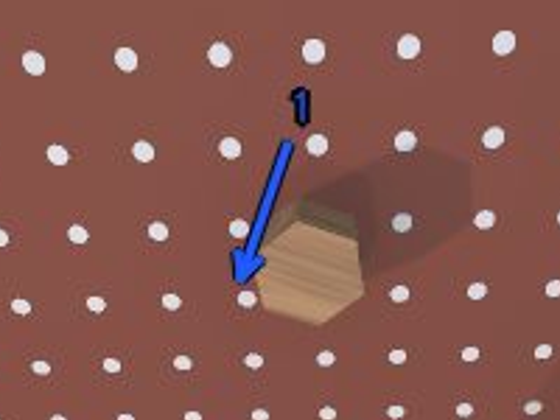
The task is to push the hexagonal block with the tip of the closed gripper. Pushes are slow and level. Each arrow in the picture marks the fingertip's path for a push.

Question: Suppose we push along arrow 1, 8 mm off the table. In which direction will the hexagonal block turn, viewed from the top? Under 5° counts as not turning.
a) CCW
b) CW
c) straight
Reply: a
